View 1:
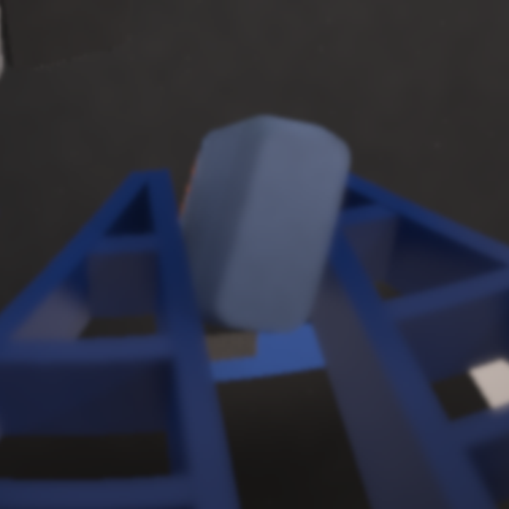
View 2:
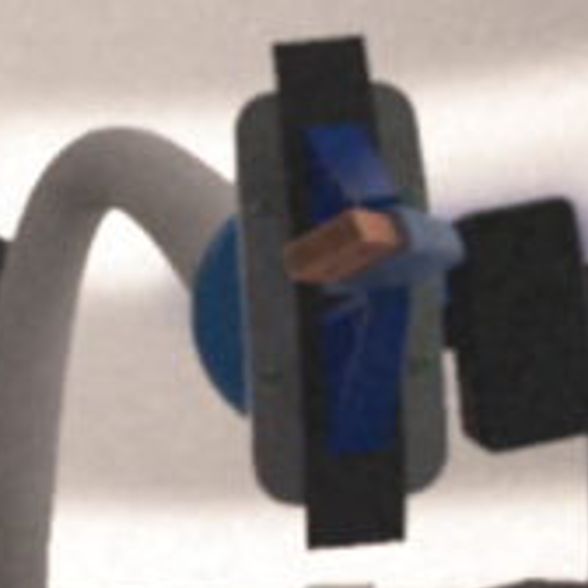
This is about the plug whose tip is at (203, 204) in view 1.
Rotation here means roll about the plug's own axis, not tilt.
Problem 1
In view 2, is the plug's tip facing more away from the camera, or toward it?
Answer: toward

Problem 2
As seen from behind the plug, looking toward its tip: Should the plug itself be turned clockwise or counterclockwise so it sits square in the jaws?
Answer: counterclockwise

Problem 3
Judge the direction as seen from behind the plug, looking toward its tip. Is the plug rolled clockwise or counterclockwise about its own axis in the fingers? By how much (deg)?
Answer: clockwise, 18°
